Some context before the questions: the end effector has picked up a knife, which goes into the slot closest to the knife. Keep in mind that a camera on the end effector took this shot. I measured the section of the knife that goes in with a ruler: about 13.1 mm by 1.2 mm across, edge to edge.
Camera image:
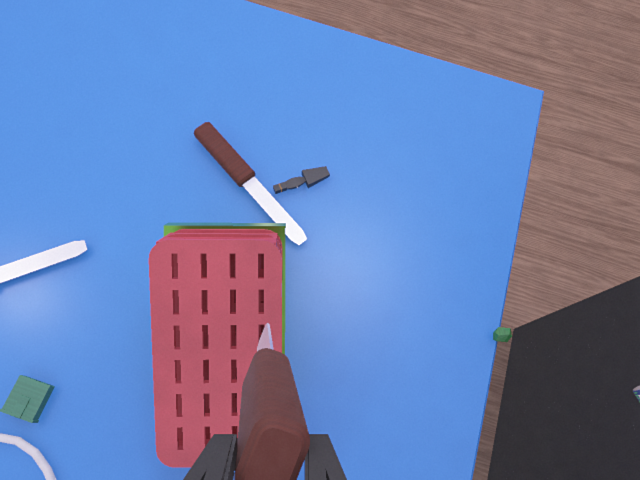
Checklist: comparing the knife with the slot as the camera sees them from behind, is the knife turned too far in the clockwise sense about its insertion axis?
Yes

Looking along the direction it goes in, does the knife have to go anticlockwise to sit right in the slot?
Yes

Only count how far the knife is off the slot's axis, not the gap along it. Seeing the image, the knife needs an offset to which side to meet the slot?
The left

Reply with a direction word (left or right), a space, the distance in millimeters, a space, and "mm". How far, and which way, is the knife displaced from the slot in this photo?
right 3 mm

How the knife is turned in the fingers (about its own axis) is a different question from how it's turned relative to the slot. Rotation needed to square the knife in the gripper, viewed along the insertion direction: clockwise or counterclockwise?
Counterclockwise

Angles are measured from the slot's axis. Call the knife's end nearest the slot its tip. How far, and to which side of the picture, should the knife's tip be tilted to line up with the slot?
2° to the right

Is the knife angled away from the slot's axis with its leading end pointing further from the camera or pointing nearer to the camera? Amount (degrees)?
9° further

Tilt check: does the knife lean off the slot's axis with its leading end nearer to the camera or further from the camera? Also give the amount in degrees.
9° further

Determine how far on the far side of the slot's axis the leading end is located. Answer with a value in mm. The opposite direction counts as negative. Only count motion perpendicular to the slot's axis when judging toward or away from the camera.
-3

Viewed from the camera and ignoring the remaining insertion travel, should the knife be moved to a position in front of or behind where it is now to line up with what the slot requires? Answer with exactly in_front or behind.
behind

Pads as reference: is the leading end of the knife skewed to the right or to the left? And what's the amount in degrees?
6° left

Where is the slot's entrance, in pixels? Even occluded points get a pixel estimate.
[261, 301]

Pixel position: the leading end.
[262, 333]

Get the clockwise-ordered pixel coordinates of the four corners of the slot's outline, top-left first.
[258, 289], [264, 289], [264, 313], [258, 314]

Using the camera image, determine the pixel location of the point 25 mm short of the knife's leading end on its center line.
[263, 344]

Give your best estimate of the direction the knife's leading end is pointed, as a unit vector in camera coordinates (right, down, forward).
[-0.14, -0.01, 0.99]

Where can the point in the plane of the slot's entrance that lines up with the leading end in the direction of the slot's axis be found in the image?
[267, 297]
